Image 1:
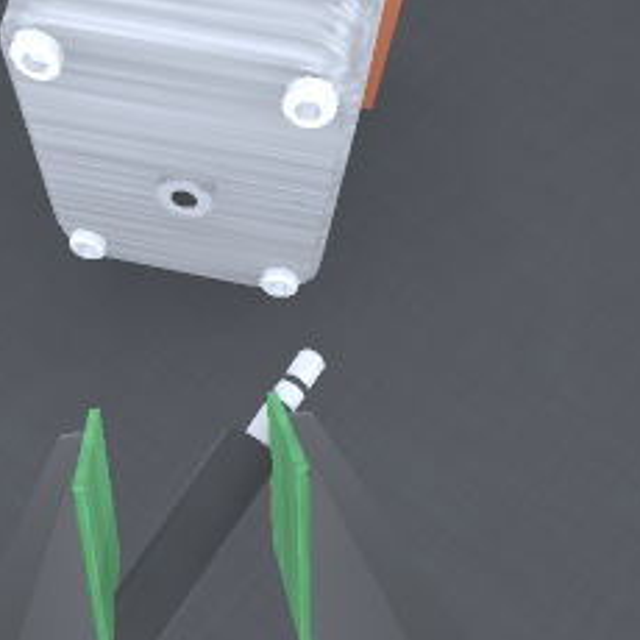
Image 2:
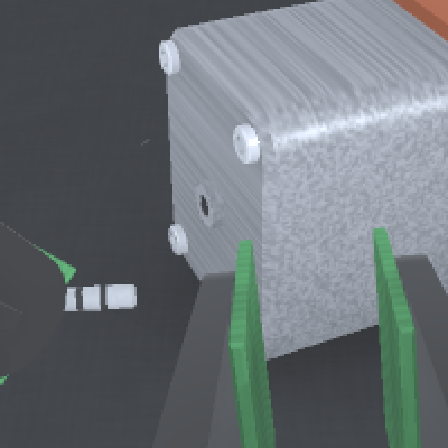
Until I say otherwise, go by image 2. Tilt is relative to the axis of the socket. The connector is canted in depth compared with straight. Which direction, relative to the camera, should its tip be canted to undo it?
Away from the camera
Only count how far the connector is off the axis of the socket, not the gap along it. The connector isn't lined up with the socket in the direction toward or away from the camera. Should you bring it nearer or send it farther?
Farther
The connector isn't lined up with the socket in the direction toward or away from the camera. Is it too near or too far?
Too near
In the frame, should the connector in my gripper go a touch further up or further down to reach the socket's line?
up
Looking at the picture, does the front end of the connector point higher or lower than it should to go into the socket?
lower
